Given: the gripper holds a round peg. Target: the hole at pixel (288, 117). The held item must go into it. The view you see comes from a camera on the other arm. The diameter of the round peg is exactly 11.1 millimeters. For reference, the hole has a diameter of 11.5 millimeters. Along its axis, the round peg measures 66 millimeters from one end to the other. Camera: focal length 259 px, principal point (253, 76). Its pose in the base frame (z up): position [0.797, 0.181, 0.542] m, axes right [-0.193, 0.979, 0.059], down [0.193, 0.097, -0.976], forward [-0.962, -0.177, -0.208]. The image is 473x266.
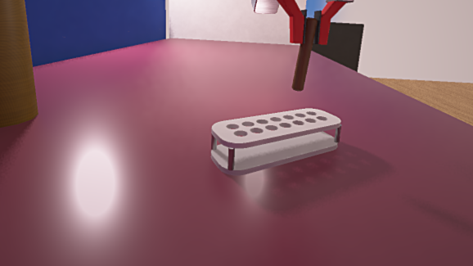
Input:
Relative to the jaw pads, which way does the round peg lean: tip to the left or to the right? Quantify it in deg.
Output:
7° left

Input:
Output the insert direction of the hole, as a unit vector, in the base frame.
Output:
[0.00, 0.00, -1.00]

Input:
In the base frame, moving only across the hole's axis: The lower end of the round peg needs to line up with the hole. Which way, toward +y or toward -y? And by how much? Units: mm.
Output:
5.7 mm -y

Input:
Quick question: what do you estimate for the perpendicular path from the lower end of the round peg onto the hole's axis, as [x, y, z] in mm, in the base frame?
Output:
[-4.5, -5.7, 0.0]

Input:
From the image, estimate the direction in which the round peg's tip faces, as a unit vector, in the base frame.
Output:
[0.05, -0.10, -0.99]

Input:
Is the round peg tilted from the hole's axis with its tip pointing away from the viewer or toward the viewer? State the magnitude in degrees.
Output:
3° toward

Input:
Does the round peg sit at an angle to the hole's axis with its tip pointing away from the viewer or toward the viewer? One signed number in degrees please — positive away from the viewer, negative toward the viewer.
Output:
-3

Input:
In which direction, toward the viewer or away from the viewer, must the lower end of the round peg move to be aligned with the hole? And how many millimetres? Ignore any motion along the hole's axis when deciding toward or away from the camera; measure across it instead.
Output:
Unclear from this view: somewhere between 1.0 mm toward and 11.0 mm away. I'd look again from closer, or from another side.

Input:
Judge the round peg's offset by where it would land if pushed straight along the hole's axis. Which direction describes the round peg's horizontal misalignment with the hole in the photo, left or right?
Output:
Right

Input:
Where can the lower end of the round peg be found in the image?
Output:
(297, 90)

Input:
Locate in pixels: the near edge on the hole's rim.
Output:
(288, 119)

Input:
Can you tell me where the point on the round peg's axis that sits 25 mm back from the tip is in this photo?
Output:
(302, 63)

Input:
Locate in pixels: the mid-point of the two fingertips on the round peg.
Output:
(308, 43)

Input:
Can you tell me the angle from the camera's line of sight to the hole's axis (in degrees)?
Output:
70

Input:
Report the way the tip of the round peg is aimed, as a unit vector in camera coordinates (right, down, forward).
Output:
[-0.16, 0.97, 0.17]

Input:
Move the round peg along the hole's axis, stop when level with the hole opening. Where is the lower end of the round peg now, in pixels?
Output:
(294, 119)
